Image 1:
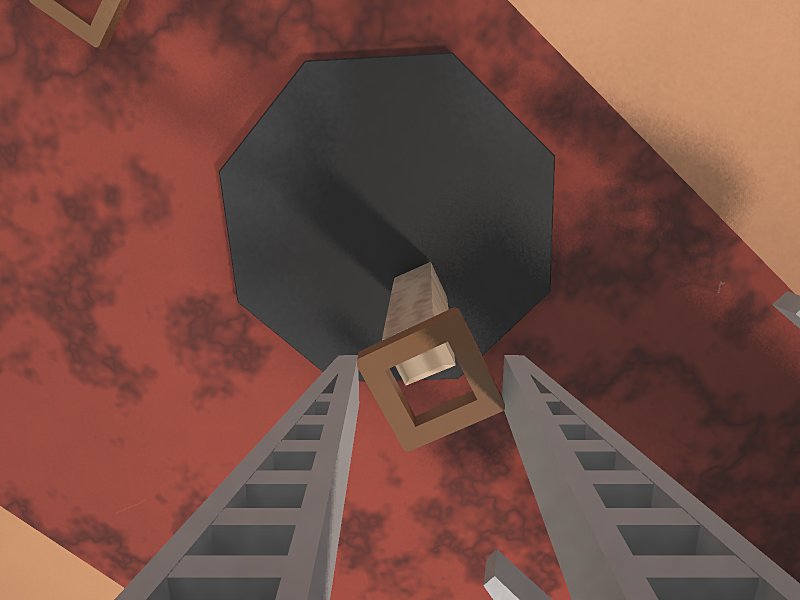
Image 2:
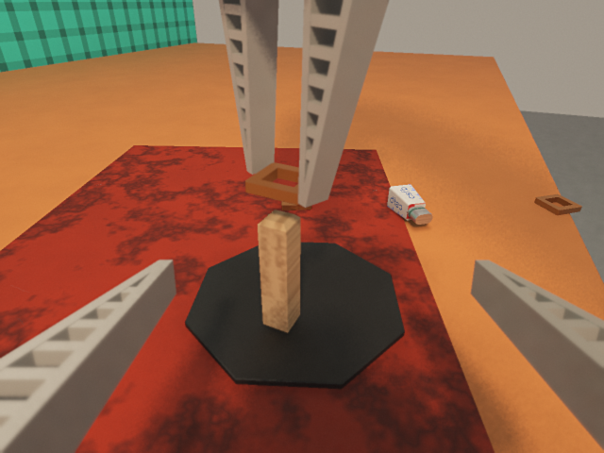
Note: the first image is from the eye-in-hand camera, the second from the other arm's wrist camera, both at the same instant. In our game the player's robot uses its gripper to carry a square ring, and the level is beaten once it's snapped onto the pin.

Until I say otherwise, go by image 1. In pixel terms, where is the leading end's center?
[430, 375]

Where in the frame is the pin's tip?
[418, 356]

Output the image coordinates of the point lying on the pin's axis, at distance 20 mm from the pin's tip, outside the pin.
[417, 398]

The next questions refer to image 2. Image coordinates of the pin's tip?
[279, 216]

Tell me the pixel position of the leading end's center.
[285, 187]

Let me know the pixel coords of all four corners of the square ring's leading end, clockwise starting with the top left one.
[244, 192], [272, 172], [323, 183], [300, 206]

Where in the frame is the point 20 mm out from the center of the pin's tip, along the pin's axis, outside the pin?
[277, 168]

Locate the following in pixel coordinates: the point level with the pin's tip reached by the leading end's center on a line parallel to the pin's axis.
[285, 217]

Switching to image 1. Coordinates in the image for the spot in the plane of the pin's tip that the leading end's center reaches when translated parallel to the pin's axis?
[430, 350]

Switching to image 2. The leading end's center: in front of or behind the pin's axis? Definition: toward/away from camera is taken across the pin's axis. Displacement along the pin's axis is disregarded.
In front

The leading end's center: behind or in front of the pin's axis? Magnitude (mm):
In front, 1.2 mm

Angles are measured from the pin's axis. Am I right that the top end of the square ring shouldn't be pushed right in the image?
Yes

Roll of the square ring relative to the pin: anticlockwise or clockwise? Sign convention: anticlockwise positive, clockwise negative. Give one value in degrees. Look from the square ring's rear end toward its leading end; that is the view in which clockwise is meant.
1

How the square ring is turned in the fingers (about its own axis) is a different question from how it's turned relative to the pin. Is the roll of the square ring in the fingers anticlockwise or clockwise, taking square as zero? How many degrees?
Anticlockwise, 27°

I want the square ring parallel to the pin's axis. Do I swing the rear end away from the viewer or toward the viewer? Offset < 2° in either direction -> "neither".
neither

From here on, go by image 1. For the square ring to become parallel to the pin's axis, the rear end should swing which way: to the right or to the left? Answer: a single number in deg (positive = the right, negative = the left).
-1

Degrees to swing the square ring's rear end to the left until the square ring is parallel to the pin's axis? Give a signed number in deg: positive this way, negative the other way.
1
